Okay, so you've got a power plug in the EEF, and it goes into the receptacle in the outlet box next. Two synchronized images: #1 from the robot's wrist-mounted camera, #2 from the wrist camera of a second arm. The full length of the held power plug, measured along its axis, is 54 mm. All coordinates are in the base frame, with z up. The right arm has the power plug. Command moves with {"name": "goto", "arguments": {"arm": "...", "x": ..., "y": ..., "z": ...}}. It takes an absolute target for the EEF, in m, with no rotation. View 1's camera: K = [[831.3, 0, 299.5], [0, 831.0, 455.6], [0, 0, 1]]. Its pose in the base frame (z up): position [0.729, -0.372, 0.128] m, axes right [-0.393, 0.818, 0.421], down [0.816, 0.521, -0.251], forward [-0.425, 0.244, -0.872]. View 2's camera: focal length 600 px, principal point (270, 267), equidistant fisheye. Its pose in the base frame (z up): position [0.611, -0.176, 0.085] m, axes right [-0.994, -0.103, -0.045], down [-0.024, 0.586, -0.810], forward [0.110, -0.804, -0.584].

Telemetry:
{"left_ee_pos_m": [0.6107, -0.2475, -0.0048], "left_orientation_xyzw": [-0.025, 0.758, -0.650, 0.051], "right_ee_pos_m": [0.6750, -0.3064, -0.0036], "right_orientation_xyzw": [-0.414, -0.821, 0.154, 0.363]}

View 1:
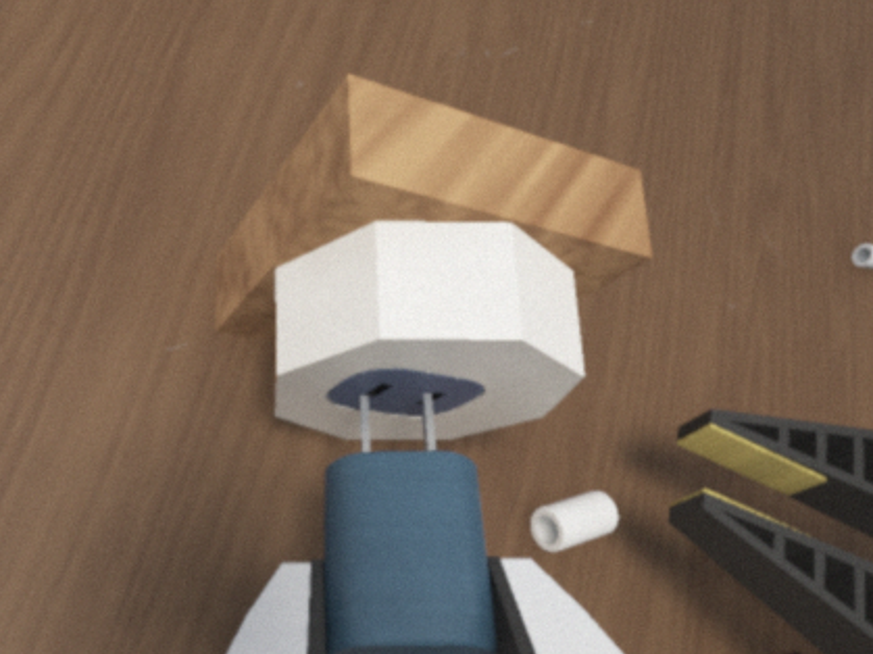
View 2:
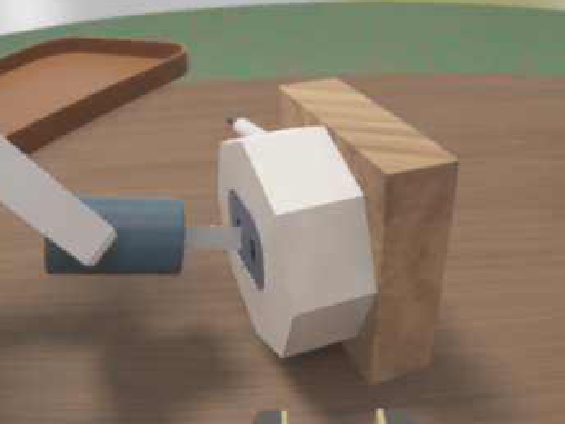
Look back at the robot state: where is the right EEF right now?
[0.6750, -0.3064, -0.0036]

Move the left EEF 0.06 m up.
{"name": "goto", "arguments": {"arm": "left", "x": 0.6107, "y": -0.2475, "z": 0.0552}}
